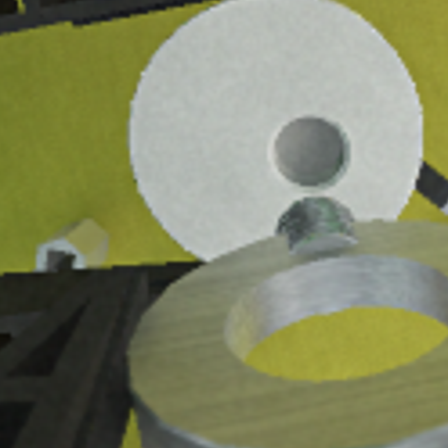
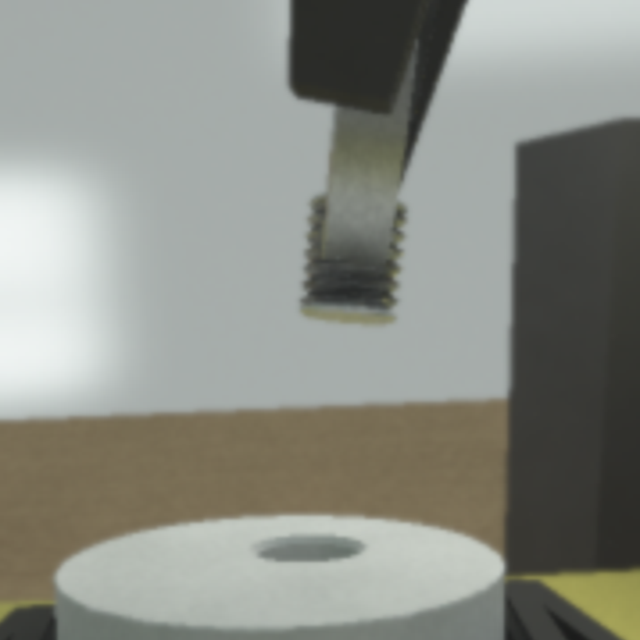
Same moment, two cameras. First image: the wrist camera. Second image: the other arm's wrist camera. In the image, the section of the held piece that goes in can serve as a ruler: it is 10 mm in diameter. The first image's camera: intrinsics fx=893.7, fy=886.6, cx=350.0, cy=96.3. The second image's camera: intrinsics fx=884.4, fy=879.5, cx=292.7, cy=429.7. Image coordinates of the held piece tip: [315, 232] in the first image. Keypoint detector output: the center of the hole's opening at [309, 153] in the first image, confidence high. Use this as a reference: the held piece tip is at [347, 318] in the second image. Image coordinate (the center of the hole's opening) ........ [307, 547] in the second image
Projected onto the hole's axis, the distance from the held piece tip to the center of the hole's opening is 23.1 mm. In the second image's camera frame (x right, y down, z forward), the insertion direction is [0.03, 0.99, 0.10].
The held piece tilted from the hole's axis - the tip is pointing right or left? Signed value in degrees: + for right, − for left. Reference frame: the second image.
-6.8
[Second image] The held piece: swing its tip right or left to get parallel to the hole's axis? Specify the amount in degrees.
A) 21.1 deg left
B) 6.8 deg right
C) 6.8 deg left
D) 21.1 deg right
B
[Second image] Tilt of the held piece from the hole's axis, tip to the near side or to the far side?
Near side
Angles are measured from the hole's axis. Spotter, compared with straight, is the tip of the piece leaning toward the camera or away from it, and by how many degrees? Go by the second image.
Toward the camera, 5.2°
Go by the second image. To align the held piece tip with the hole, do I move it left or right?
Left
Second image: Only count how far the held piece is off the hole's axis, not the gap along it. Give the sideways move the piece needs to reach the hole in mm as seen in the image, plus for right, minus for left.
-4.5 mm
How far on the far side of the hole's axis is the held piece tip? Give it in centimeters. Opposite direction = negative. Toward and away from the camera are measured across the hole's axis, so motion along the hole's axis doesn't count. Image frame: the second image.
-0.01
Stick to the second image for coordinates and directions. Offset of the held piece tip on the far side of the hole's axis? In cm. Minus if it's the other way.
-0.01
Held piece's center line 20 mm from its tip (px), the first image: [339, 314]
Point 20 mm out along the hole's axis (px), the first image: [310, 189]
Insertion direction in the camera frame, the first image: [-0.05, -0.16, 0.99]
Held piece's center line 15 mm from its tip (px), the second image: [362, 166]
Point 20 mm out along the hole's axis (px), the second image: [302, 350]
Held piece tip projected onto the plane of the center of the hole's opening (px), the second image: [351, 547]
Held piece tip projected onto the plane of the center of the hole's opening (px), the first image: [312, 182]
